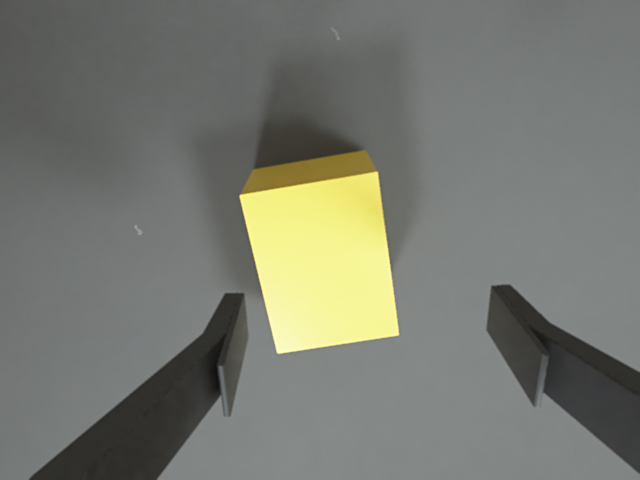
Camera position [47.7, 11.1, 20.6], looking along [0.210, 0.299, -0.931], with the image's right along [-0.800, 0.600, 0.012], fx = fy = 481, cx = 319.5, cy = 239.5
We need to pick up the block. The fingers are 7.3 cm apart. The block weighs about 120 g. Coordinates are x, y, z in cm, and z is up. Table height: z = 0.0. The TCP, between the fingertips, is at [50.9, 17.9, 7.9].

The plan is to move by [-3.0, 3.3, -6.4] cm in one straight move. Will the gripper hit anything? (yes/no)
yes

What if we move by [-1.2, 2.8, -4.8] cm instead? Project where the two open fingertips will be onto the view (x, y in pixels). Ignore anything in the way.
[328, 286] and [507, 280]

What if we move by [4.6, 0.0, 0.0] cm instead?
[137, 390] and [363, 383]
